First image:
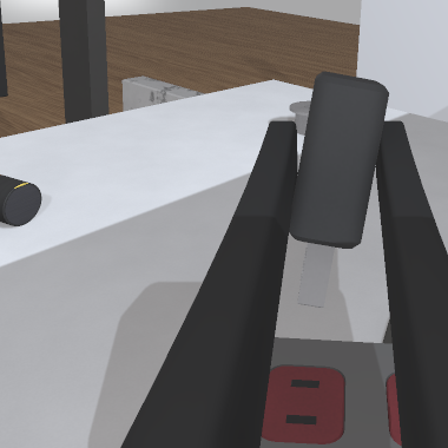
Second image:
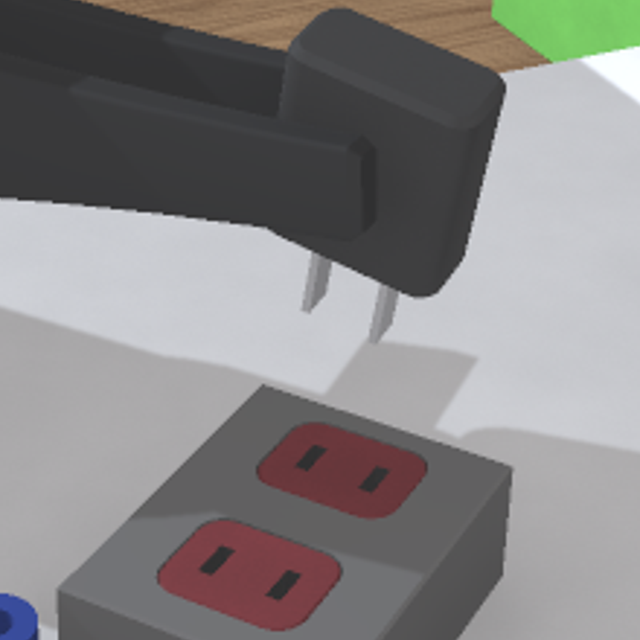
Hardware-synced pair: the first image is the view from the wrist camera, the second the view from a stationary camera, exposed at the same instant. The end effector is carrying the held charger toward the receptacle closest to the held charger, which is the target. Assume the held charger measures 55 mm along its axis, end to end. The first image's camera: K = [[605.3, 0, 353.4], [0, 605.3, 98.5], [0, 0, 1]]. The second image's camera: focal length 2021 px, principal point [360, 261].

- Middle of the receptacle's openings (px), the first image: [303, 401]
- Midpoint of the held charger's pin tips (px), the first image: [311, 294]
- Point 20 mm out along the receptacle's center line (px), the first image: [306, 334]
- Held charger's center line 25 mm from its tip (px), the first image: [329, 196]
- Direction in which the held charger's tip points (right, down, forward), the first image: [-0.18, 0.98, 0.07]
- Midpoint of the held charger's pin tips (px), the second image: [346, 318]
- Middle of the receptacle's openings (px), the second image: [342, 468]
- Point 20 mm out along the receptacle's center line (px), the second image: [346, 374]
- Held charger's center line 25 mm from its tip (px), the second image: [369, 207]
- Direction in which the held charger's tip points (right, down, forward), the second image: [-0.15, 0.73, 0.66]
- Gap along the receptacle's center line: 32 mm
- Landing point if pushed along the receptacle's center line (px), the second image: [339, 469]
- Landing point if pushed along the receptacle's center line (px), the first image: [305, 401]
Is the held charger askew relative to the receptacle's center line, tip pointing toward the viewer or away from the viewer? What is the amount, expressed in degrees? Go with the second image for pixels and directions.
11° away
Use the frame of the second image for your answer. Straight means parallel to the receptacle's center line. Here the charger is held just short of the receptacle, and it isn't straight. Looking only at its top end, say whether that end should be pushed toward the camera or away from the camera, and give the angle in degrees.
Away from the camera, 11°
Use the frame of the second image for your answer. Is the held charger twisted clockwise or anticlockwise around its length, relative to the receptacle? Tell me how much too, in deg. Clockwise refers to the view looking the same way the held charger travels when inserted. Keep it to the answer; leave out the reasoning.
1° anticlockwise
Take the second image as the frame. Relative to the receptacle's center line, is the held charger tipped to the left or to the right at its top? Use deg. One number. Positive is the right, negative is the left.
7
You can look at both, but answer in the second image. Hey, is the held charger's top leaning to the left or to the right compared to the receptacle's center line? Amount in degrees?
7° right
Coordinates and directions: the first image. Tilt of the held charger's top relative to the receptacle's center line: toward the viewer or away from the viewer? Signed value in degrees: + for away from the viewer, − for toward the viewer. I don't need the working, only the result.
11
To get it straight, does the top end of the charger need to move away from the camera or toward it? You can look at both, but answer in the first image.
Toward
